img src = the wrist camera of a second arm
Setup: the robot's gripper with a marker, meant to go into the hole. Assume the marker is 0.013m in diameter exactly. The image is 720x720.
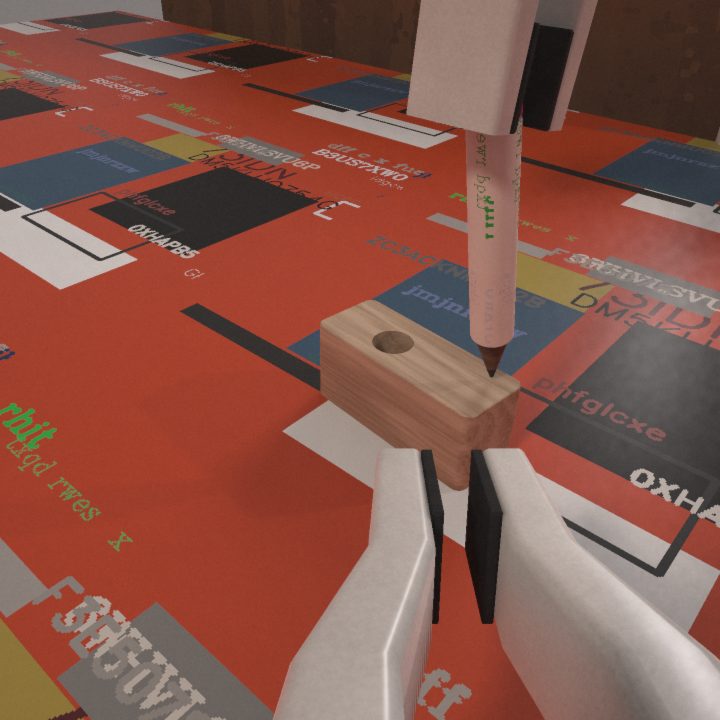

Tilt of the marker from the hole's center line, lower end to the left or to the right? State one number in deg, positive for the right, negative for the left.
7
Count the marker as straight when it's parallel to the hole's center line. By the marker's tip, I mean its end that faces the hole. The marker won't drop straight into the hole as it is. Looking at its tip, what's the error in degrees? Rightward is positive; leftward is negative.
+7°
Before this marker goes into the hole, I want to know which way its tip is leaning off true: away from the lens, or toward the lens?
Away from the lens
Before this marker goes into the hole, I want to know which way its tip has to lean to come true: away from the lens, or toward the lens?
Toward the lens
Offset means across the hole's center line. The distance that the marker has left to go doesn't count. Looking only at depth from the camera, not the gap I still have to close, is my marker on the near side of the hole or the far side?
It's on the near side.
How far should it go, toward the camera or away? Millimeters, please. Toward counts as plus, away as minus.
-15.8 mm
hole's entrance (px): (392, 342)
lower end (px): (491, 376)
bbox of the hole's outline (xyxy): [372, 330, 413, 353]
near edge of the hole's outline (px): (390, 353)
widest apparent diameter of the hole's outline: 42 px
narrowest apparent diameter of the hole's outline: 23 px
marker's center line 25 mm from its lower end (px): (492, 319)
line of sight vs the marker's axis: 42°
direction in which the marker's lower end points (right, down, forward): [0.13, 0.69, 0.71]
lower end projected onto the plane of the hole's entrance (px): (490, 379)
